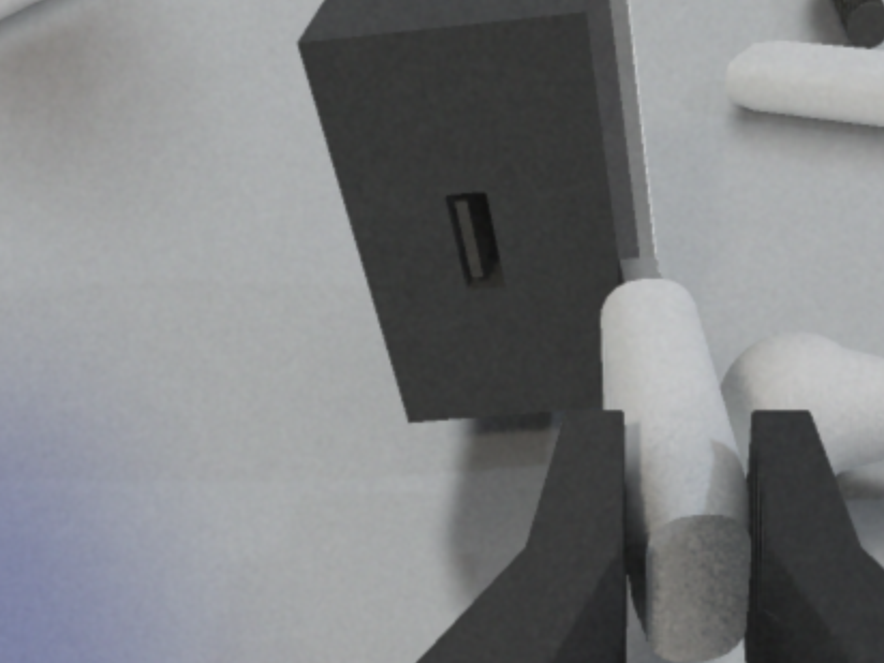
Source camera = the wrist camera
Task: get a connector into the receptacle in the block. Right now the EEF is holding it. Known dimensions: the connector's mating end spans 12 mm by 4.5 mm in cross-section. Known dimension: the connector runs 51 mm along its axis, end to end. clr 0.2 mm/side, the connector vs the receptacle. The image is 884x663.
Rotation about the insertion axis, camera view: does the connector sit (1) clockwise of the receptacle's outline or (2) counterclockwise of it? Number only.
1
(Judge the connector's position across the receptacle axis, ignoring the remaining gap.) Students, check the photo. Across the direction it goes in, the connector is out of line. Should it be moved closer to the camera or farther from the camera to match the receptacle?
Closer
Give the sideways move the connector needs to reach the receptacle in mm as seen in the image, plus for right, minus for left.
-19 mm
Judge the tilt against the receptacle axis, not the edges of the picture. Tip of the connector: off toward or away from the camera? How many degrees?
Away, 3.9°
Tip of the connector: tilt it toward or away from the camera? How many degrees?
Toward, 3.9°
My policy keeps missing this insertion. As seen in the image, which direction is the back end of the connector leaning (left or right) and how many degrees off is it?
Right, 5.5 degrees
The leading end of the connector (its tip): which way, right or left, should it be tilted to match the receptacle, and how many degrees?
Right, 5.5°
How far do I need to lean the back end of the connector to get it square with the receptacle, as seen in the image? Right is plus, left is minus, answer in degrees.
-5.5°
